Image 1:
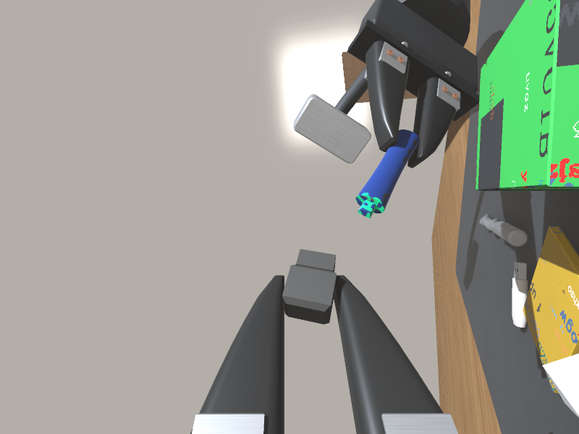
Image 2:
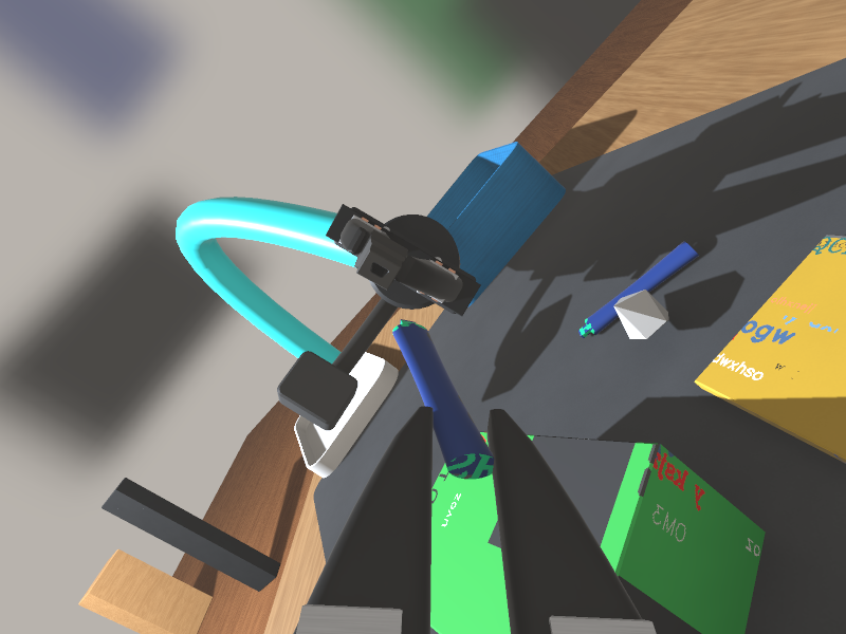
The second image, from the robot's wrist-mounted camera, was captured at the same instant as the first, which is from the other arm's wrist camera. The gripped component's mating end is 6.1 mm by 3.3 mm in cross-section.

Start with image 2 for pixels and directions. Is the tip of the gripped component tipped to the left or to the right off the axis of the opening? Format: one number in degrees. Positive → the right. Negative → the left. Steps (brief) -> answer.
Tip at (406, 324)
50 mm back along its center line: (449, 416)
If it were straight, that would be at (401, 408)
The difference has a component of 50.3 px to the right
At about 3.72 px/mm, that's 50.3 / 3.72 = 13.5 mm
Its rear end leans asin(13.5 / 50) = 16° that way, so its tip points to the left
Answer: -16

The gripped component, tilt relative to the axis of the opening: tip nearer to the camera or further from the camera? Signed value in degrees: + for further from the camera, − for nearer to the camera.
-2

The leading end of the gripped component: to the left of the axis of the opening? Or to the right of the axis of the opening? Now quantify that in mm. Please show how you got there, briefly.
Tip at (406, 324), opening at (378, 270)
Gap along the axis ≈ 25.5 mm
Pushed straight in, it lands at (408, 296)
Its miss has a component of 33.5 px to the right
Scale that way ≈ 2.5 px/mm
Offset = 33.5 / 2.5 = 13.4 mm
Answer: 13.4 mm right

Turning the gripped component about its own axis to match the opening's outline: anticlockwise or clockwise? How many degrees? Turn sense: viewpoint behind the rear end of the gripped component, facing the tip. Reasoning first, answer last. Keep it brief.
Across its tip, its midline runs from (399, 322) to (414, 325)
Matched to the opening, that would run from (399, 321) to (413, 327)
So it's rolled about 11° anticlockwise
Answer: 11° clockwise

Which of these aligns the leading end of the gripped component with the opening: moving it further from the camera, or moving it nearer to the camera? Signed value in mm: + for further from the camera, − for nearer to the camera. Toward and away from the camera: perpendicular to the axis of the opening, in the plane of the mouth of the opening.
-9.0

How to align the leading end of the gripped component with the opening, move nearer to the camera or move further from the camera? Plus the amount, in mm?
9.0 mm nearer
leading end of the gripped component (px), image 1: (364, 213)
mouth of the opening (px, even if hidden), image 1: (317, 259)
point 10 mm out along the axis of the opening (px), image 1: (322, 240)
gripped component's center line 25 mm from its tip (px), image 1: (383, 181)
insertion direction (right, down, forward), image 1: [-0.25, 0.74, -0.63]
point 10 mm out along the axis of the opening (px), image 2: (376, 279)
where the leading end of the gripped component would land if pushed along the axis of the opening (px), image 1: (358, 261)

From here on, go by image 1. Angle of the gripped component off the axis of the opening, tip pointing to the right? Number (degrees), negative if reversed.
-15

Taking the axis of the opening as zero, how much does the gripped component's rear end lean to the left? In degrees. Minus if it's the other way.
-15
